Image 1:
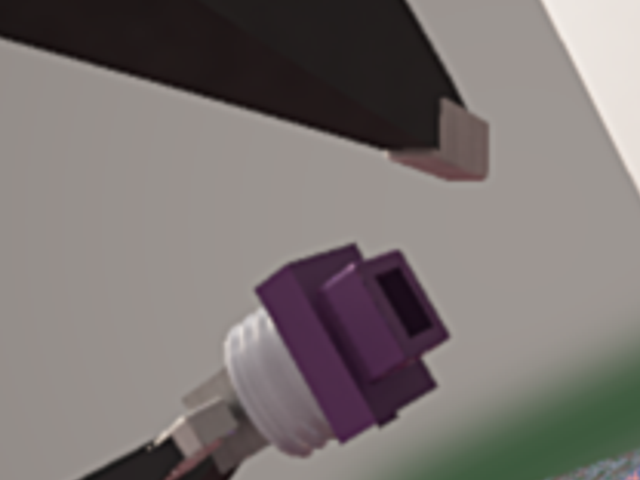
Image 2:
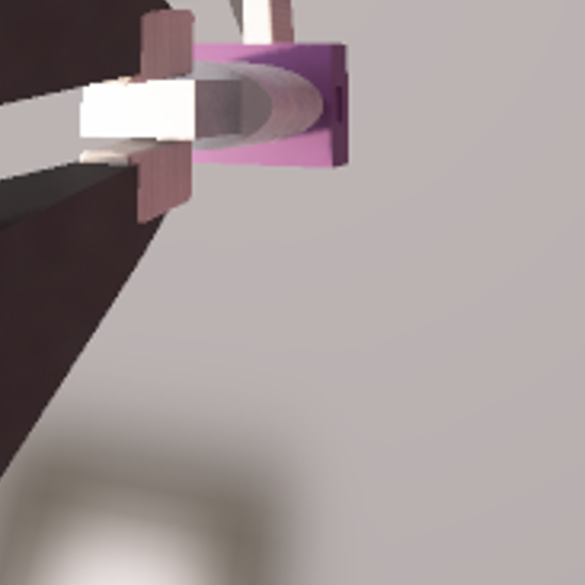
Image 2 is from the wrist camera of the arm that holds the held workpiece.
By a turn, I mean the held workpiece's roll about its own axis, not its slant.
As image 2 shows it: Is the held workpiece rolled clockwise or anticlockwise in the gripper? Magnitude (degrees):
anticlockwise, 2°
